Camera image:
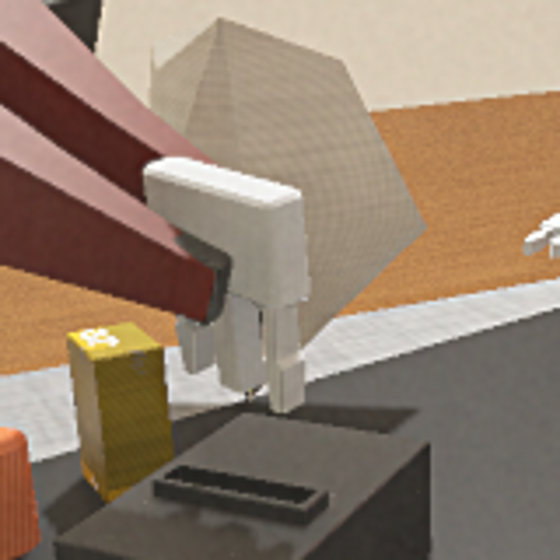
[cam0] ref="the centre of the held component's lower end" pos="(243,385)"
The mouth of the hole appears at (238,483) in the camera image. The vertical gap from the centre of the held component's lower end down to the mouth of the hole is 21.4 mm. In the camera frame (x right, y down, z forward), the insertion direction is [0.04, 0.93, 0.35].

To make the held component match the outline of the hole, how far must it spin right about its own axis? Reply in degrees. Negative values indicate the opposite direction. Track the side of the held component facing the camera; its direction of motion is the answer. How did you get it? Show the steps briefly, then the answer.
Across its lower end, its midline runs from (231,392) to (255,379)
Matched to the hole, that would run from (234,393) to (251,378)
So it's rolled about 18° left
=> 18
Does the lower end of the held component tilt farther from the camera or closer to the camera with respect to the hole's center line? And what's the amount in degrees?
7 degrees farther
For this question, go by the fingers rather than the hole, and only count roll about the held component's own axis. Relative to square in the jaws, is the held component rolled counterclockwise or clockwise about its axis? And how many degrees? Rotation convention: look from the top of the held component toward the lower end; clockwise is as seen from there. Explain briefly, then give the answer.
Across its lower end, its midline runs from (231,392) to (255,379)
Square in the fingers, that would run from (234,393) to (251,378)
So it's rolled about 18° clockwise
=> 18 degrees clockwise
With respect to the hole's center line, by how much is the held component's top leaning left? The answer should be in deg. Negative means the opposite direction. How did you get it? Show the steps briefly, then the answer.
Lower end at (243,385)
30 mm back along its center line: (227,251)
If it were straight, that would be at (233,244)
The difference has a component of 6.2 px left
At about 5.07 px/mm, that's 6.2 / 5.07 = 1.2 mm
Its top leans asin(1.2 / 30) = 2° that way, so its lower end points right
=> 2
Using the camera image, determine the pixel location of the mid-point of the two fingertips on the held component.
(249,271)
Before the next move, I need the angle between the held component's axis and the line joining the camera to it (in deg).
62
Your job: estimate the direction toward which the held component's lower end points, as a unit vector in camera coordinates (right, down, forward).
[0.07, 0.88, 0.48]
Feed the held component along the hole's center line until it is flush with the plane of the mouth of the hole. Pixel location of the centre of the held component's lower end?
(250,479)
